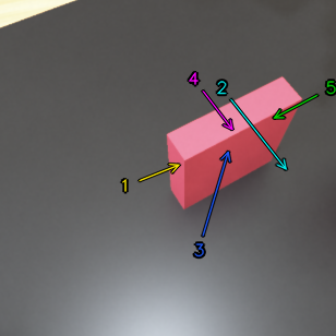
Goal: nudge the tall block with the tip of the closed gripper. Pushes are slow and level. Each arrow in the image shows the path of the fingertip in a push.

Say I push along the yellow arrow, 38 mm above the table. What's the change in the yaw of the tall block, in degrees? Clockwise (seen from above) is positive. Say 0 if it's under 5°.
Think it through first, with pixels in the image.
The push goes from (139, 180) to (178, 165).
In the image, it goes mostly right.
The center of mass is at (228, 150). Projected to the push's height, it's at (229, 144).
The push's line passes through the center of mass.
Pushing right, through the center of mass, slides it with almost no turn.
Answer: 0
